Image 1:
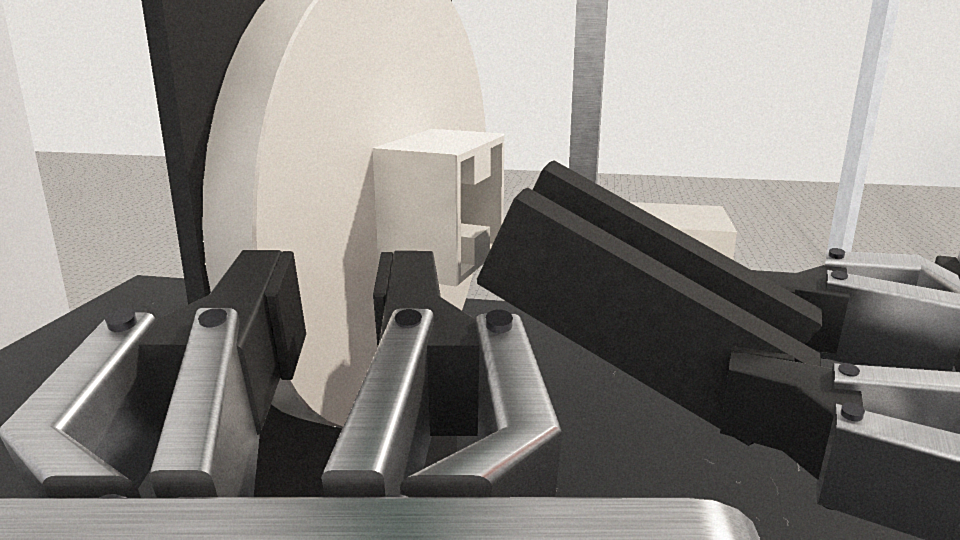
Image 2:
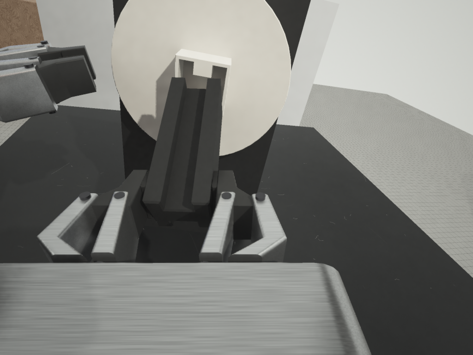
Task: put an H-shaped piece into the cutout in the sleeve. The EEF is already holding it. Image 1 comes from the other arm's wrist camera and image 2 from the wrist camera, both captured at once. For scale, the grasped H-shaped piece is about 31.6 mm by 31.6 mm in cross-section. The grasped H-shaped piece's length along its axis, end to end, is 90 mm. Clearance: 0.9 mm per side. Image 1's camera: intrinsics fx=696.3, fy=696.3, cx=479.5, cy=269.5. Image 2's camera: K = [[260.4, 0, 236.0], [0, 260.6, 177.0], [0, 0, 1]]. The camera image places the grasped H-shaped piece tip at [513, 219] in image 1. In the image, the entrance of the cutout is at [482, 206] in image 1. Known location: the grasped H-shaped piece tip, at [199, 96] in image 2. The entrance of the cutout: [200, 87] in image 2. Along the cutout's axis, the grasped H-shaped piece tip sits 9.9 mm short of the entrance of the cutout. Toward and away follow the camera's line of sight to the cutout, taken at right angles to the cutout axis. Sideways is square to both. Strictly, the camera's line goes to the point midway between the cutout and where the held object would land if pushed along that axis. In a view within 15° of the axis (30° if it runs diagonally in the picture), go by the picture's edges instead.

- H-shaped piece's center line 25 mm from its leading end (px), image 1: [586, 261]
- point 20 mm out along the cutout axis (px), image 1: [546, 213]
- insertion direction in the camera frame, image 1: [-0.93, -0.13, 0.35]
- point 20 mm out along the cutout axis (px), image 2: [197, 96]
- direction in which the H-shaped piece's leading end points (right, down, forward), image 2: [0.03, -0.86, 0.52]
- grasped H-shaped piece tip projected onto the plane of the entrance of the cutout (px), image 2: [200, 92]
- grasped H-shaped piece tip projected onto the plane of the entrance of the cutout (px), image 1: [482, 216]

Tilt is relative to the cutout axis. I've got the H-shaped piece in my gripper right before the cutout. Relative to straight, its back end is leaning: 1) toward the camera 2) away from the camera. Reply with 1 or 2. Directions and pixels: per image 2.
2

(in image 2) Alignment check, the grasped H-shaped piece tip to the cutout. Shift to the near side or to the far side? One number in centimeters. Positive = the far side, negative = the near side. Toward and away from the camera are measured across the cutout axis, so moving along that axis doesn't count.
-0.29

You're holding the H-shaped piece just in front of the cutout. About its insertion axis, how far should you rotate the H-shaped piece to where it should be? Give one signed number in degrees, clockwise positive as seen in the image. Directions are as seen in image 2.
+9°

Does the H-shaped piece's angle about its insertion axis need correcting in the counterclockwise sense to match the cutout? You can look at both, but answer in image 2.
No.

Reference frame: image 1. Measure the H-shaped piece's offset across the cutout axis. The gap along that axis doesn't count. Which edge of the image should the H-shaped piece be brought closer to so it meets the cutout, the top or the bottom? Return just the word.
top

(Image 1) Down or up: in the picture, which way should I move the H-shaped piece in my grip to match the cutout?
up

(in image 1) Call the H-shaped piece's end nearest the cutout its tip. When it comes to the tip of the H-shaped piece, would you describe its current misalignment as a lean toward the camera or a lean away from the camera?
Toward
